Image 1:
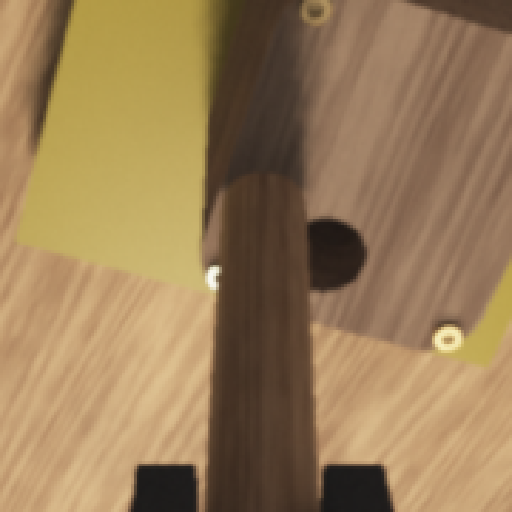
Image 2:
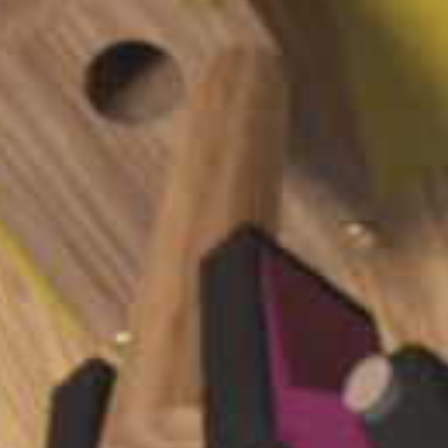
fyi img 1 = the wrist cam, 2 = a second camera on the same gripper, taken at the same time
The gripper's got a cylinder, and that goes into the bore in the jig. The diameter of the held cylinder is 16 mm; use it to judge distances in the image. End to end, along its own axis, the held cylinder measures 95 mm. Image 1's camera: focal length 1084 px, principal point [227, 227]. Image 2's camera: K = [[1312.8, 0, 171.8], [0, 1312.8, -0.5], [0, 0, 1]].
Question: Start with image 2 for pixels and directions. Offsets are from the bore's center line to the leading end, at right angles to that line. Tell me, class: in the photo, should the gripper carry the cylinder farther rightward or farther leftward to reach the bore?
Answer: It should carry it farther leftward.

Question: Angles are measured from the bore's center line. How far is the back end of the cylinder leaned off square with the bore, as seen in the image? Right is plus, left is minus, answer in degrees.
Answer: -6°

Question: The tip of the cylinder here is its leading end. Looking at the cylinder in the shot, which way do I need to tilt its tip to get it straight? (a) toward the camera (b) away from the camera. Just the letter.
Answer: a

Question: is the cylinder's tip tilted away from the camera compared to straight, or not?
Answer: yes

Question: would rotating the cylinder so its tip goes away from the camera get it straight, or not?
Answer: no
